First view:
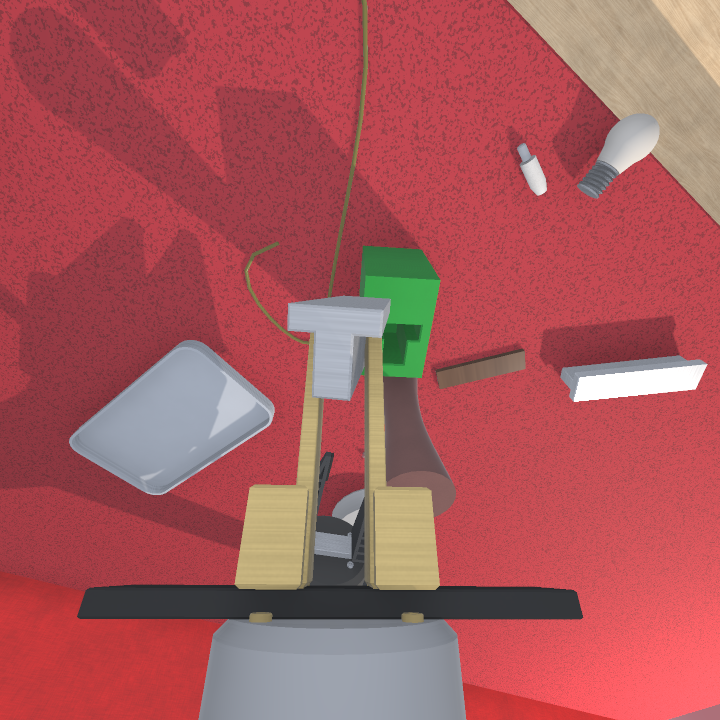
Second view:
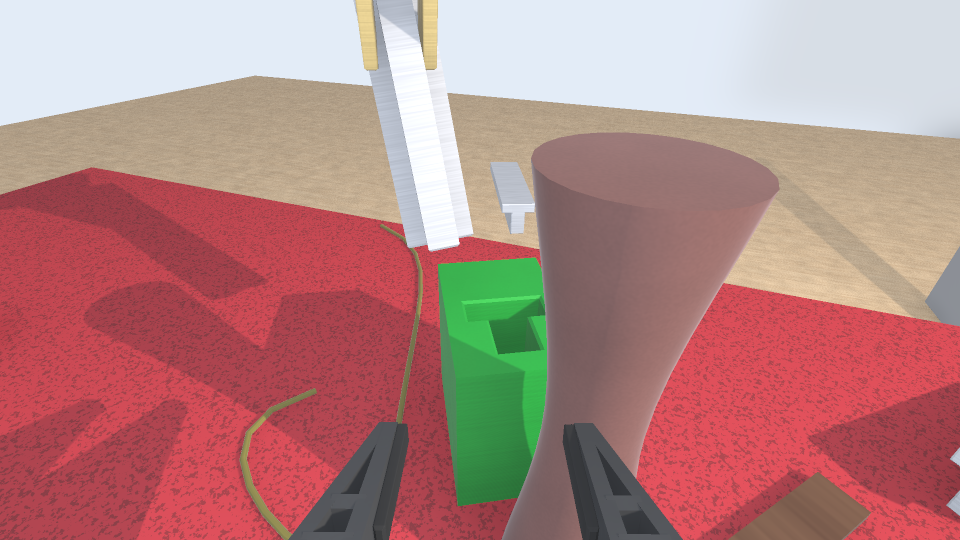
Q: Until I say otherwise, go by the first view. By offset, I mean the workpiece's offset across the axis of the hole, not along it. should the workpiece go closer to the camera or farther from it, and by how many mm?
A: farther from the camera, 31.0 mm
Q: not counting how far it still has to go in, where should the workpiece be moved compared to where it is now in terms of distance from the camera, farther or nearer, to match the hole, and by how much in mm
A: farther, 31.0 mm
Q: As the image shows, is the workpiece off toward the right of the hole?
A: No
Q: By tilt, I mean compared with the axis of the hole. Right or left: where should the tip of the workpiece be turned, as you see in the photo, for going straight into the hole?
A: left
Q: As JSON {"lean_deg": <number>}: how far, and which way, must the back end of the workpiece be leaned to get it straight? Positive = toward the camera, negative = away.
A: {"lean_deg": -21}
